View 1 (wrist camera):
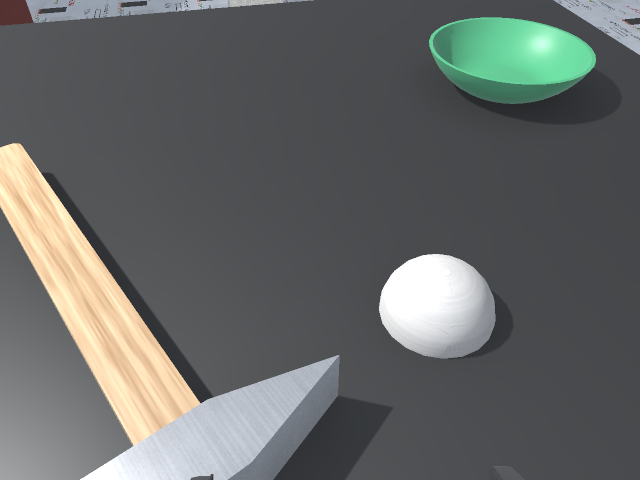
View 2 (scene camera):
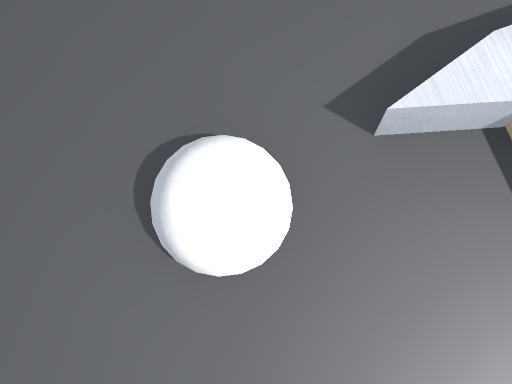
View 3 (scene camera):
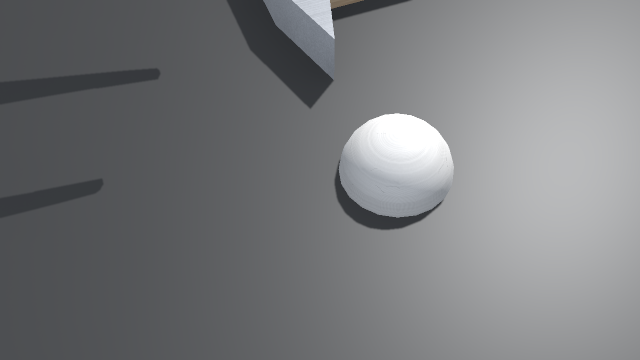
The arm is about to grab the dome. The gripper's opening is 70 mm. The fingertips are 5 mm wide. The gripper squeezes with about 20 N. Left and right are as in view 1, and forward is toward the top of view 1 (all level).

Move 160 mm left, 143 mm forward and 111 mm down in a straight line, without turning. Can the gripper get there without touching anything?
No.
